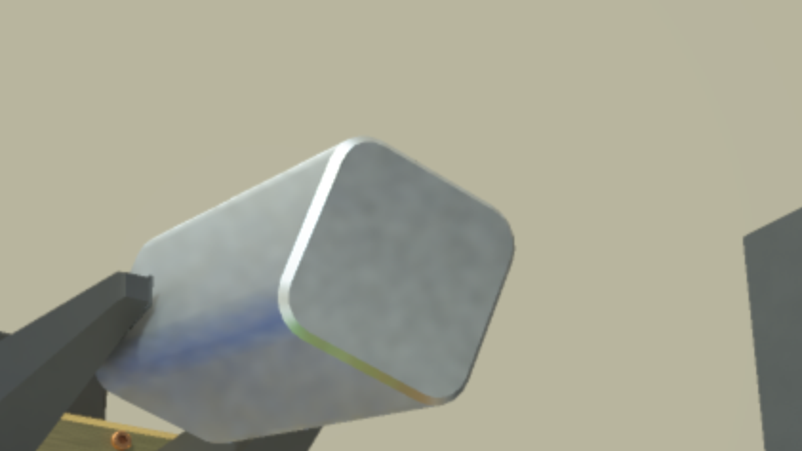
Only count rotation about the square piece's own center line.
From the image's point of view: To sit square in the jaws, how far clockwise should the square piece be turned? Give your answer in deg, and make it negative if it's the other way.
-15.7
